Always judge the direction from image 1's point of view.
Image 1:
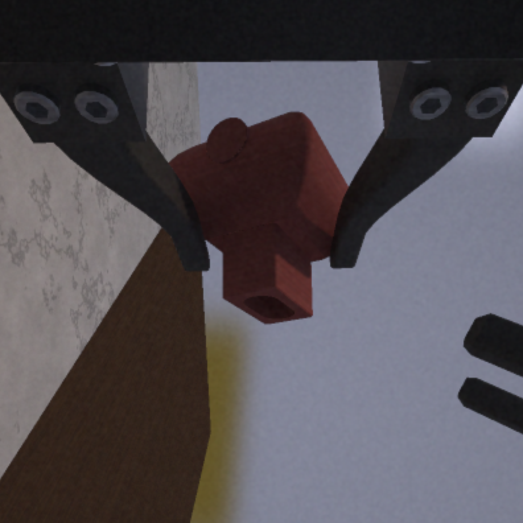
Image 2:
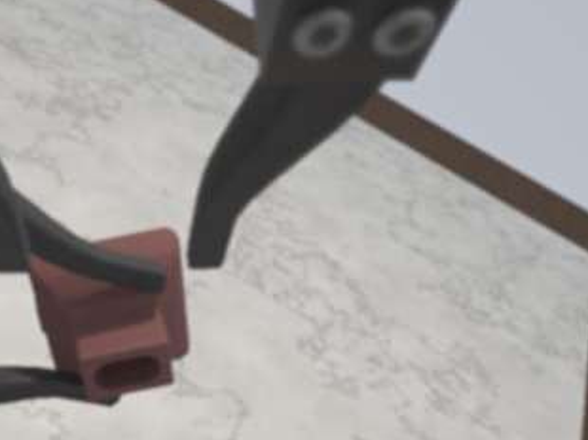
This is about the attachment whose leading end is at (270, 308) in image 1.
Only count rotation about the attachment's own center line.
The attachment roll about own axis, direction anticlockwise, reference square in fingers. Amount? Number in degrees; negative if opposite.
26
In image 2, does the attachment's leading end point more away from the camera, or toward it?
Toward
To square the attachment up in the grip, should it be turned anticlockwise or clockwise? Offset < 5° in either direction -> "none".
Clockwise
